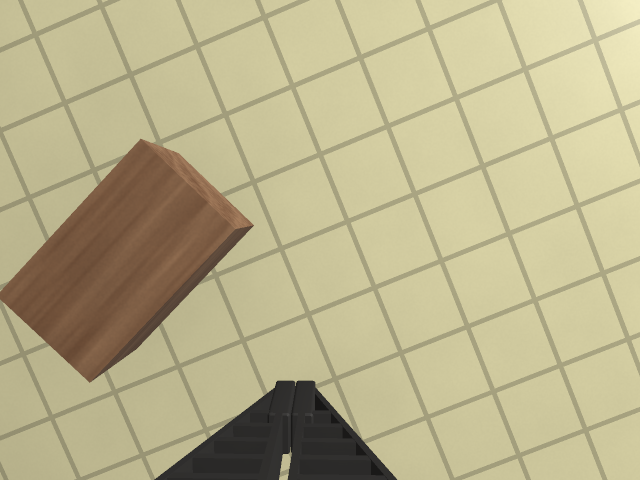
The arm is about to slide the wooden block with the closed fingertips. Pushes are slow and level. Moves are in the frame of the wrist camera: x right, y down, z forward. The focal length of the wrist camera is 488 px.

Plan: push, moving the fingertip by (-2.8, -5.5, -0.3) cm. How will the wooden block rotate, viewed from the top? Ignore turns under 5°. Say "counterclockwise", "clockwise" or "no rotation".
counterclockwise

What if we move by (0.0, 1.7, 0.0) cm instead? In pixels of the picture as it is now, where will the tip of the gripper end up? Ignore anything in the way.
(295, 451)

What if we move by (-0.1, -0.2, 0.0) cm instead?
(291, 391)
